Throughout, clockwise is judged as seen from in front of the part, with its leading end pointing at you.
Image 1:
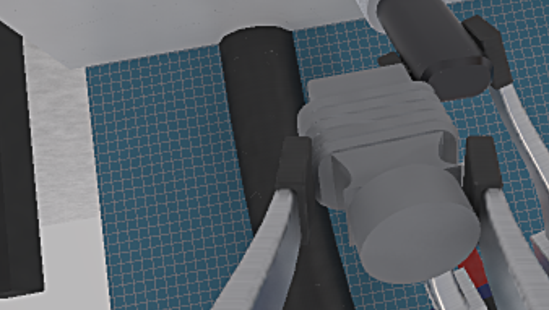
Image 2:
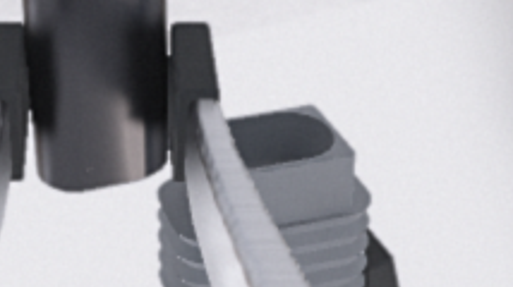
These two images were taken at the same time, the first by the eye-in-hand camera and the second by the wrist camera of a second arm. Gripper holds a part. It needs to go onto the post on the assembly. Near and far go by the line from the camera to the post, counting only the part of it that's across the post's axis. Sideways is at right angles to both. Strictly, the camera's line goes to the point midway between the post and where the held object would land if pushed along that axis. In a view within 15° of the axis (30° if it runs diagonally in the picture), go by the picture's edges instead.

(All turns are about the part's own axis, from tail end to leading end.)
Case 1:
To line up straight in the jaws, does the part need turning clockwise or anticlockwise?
Anticlockwise
